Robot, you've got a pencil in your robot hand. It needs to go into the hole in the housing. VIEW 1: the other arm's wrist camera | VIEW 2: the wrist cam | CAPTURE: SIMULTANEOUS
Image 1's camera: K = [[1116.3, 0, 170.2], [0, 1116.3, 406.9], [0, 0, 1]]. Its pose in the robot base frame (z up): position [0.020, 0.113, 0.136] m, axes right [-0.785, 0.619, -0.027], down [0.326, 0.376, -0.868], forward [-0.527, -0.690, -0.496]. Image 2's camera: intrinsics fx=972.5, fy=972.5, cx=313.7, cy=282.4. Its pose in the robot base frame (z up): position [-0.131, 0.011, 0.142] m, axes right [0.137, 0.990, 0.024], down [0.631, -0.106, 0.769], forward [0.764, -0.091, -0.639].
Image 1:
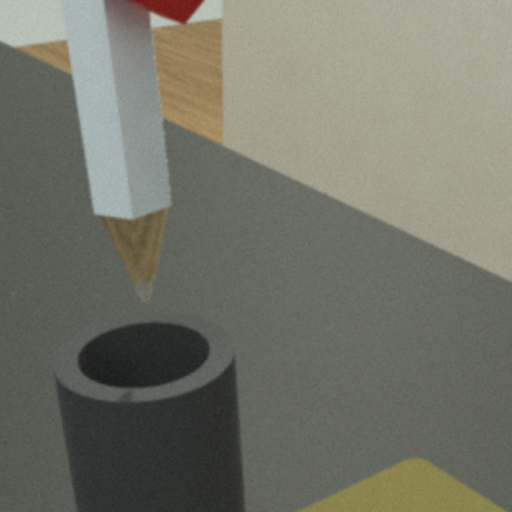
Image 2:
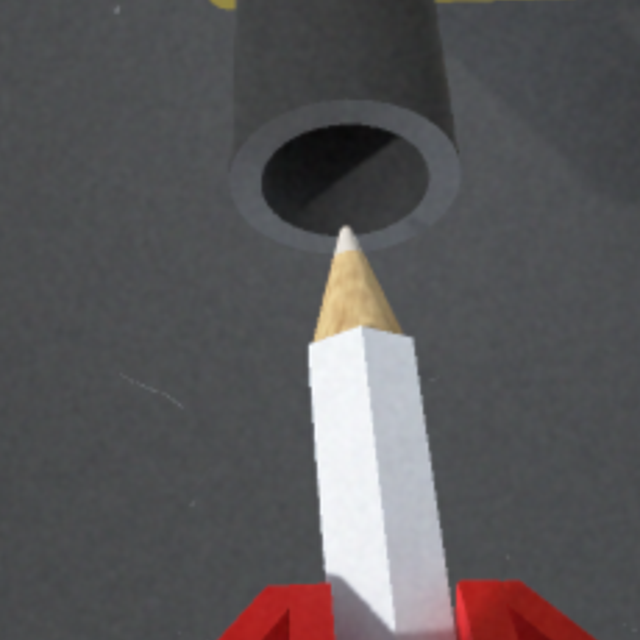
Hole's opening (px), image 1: [143, 353]
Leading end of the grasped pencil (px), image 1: [145, 301]
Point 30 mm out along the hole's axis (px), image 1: [118, 134]
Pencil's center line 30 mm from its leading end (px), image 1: [115, 75]
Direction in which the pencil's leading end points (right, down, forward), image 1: [0.10, 0.81, 0.58]
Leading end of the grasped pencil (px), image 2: [346, 230]
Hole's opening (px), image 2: [345, 184]
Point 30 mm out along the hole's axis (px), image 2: [360, 442]
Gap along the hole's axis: 7 mm
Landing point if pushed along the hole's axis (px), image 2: [343, 175]
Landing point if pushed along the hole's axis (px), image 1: [151, 349]
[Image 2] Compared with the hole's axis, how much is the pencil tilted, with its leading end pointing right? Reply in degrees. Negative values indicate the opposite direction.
-2
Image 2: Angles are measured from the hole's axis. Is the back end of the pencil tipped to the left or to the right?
right
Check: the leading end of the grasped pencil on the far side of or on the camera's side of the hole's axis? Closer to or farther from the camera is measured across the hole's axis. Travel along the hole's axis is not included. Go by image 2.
Camera's side
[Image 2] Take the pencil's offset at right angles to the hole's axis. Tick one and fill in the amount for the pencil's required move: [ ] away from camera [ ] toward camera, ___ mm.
Away from camera, 1 mm
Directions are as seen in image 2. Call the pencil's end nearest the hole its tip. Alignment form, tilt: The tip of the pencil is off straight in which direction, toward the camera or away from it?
The tip is off straight by 3° toward the camera.
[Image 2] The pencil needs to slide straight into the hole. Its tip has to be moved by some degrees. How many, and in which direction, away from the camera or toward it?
3 degrees, away from the camera.
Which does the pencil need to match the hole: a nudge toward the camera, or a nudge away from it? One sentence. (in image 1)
It needs a nudge toward the camera.
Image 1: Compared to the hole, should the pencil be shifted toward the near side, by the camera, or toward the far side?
Toward the near side, 1 mm.
